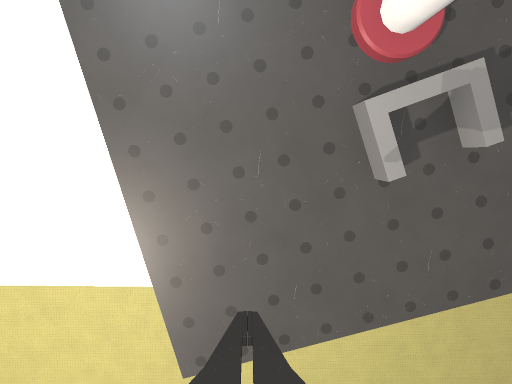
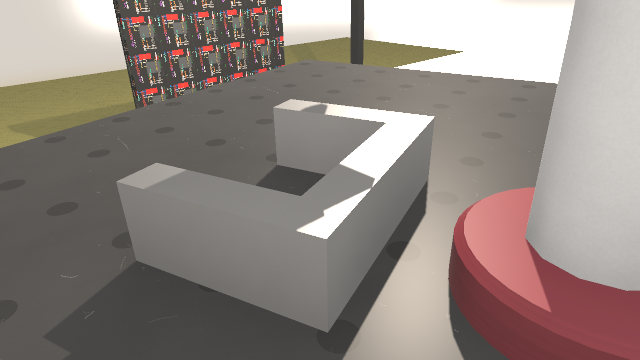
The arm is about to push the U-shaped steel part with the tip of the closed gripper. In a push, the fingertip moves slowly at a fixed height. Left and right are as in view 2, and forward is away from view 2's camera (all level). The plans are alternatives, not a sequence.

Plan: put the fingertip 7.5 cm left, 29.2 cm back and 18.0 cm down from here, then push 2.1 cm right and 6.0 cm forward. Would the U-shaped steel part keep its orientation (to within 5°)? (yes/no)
yes

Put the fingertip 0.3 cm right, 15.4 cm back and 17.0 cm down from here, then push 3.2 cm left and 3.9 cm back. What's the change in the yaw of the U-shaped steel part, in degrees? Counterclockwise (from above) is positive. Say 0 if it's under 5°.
0

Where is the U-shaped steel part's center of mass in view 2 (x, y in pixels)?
(325, 184)
